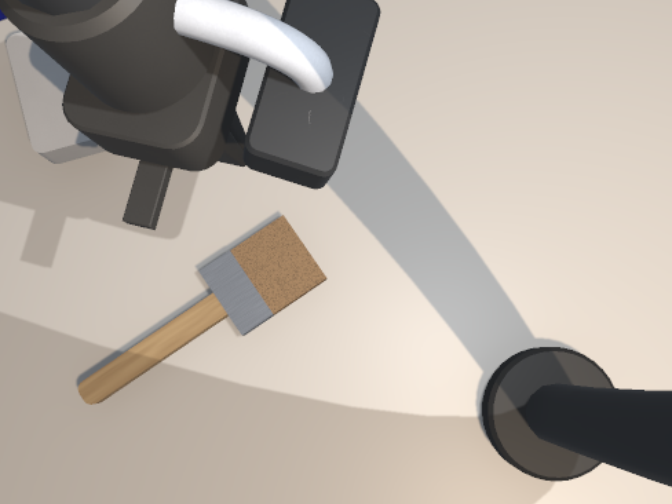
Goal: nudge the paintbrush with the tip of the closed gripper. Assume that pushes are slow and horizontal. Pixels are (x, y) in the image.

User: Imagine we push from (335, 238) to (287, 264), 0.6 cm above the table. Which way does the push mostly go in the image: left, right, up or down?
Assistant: left

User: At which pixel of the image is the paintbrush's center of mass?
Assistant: (222, 303)

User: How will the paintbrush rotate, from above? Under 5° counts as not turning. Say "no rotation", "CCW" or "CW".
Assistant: no rotation
